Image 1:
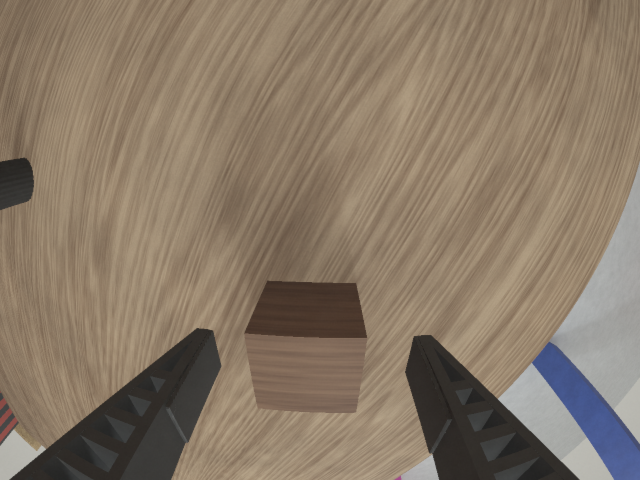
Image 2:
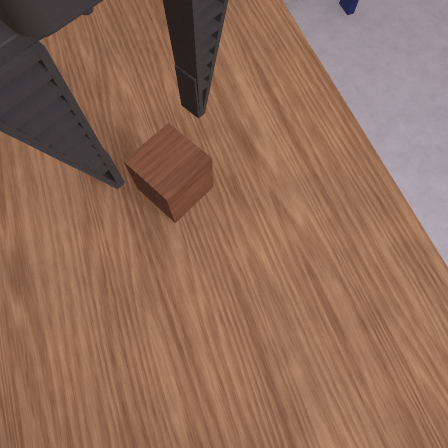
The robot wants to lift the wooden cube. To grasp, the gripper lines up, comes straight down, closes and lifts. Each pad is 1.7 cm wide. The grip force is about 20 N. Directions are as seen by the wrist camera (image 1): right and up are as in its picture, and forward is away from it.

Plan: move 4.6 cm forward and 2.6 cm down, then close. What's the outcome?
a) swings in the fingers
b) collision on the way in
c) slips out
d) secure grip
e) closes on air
d

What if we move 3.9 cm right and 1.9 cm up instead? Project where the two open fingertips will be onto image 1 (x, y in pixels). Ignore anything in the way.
(328, 299) and (505, 294)

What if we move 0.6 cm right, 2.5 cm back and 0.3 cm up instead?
(206, 373) and (458, 376)

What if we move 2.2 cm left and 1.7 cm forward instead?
(185, 329) and (342, 340)
